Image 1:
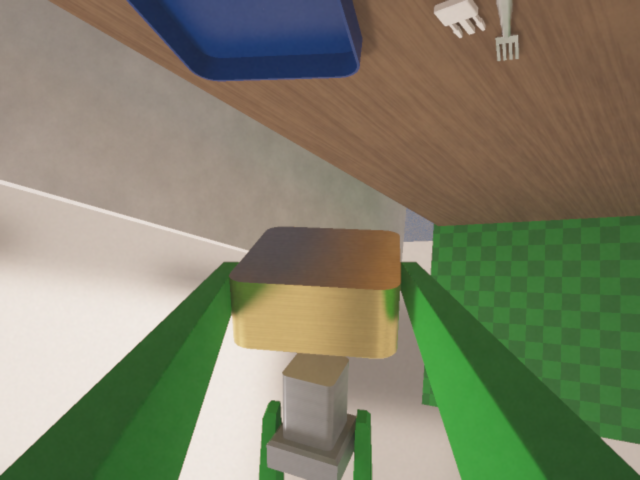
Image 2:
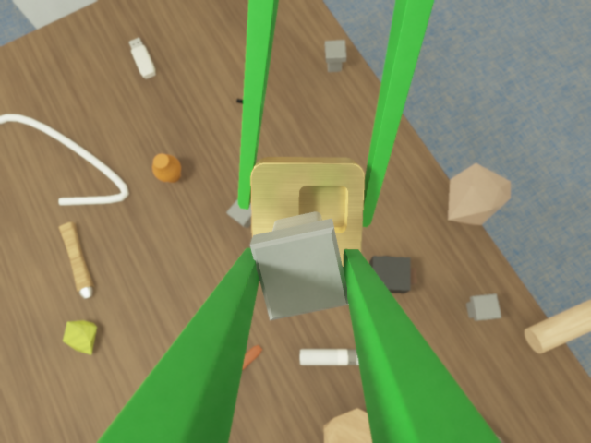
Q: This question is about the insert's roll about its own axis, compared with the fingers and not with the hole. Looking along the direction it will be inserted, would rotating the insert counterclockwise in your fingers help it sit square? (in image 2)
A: No
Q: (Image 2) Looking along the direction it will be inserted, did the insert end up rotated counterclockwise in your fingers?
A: Yes
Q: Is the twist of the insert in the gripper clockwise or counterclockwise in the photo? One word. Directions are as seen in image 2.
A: counterclockwise
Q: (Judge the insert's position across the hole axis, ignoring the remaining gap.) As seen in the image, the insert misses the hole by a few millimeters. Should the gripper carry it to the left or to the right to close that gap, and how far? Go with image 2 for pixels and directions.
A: To the right, 7 mm
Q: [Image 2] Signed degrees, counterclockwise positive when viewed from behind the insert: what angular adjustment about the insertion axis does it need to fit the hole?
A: -13
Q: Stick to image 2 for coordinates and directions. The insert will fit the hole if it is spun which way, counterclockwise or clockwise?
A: clockwise
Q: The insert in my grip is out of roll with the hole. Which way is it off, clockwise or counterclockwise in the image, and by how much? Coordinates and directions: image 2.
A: Counterclockwise, by 13°.
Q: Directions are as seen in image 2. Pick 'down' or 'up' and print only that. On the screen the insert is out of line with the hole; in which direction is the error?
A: down
